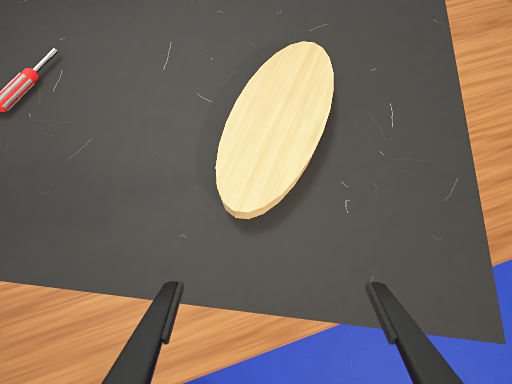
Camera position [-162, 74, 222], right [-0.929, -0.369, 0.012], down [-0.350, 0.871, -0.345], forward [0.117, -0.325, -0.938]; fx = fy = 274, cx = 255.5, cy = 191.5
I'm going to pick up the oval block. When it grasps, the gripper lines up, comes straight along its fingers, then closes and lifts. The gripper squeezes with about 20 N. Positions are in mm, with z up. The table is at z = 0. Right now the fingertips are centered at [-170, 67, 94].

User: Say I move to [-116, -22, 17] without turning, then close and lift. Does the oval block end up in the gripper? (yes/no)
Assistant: no

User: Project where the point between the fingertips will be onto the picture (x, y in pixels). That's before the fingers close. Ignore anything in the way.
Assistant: [244, 157]
